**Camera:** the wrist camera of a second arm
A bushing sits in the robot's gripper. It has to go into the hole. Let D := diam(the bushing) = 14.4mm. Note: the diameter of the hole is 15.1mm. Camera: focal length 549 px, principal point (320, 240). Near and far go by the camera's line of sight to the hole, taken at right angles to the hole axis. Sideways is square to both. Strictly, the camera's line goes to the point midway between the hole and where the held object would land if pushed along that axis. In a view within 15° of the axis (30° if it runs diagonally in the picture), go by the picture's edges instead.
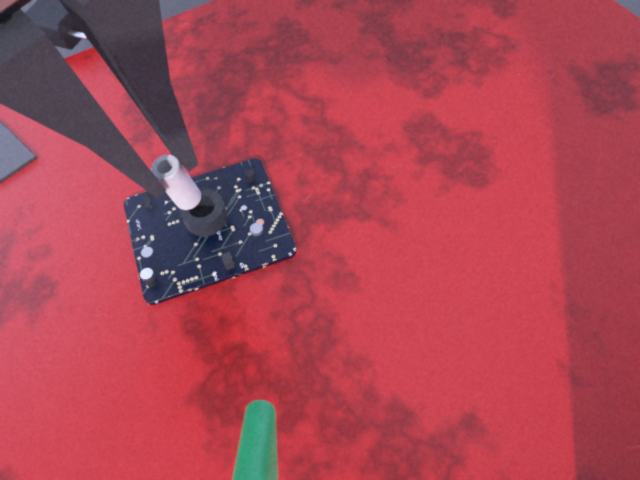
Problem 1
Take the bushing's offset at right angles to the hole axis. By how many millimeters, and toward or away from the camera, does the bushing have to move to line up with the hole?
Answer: 3.3 mm away from the camera.
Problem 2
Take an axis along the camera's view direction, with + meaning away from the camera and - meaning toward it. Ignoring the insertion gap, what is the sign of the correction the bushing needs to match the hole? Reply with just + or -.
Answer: +
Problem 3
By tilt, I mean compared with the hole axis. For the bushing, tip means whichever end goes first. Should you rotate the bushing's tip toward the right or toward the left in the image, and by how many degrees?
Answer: Toward the left, 8°
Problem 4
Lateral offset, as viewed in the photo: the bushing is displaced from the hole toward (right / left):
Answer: Left
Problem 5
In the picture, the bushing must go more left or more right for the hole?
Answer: More right
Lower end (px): (188, 197)
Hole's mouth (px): (201, 206)
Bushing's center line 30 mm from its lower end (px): (165, 167)
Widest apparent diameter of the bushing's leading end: 27 px
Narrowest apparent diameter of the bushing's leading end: 22 px
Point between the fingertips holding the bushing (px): (170, 173)
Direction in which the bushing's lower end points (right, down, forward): [0.16, 0.43, 0.89]
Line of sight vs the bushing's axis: 37 deg
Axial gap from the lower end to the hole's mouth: 15.3 mm
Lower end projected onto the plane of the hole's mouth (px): (195, 213)
